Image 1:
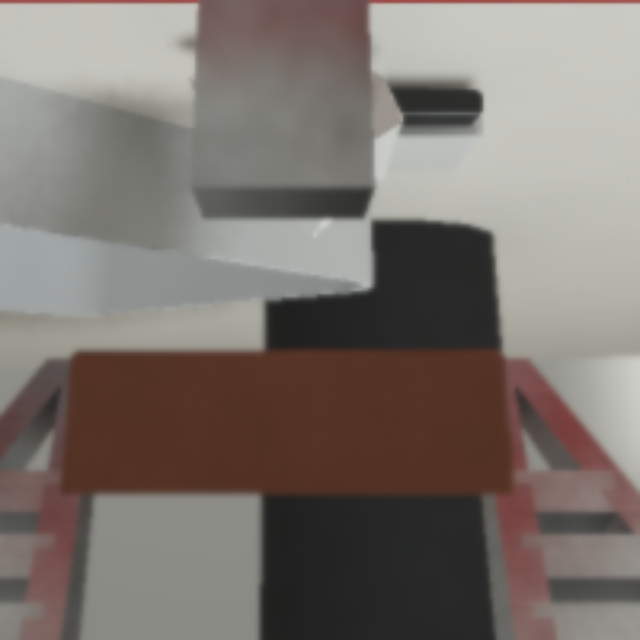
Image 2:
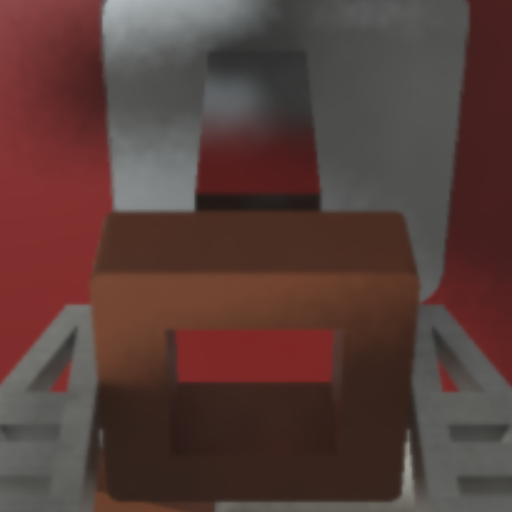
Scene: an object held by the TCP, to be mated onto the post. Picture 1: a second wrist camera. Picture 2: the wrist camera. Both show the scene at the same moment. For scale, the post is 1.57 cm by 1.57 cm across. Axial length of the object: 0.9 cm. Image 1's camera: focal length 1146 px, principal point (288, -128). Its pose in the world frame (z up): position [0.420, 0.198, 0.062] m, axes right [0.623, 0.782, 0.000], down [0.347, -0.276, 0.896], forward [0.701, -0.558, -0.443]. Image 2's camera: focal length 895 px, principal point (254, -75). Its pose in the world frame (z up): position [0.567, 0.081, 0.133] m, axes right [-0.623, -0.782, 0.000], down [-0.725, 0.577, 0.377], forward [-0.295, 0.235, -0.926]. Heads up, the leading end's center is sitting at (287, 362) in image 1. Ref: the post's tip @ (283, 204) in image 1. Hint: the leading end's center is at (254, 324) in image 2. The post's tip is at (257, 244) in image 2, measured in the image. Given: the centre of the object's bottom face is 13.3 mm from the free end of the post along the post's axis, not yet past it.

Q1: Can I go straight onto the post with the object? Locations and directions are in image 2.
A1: Yes. It's lined up and straight, so push it straight on.
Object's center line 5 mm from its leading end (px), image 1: (288, 426)
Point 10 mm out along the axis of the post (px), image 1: (283, 321)
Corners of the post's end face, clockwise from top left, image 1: (191, 187), (375, 187), (364, 219), (203, 219)
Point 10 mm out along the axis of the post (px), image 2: (258, 304)
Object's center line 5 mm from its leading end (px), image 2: (254, 360)
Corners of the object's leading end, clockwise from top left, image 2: (103, 208), (406, 208), (389, 426), (120, 426)
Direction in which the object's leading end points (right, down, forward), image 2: [0.00, -0.37, 0.93]
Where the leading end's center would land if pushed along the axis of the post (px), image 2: (254, 242)
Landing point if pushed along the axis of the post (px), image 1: (287, 205)
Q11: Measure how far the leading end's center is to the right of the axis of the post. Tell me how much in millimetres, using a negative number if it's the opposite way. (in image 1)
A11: +0.4
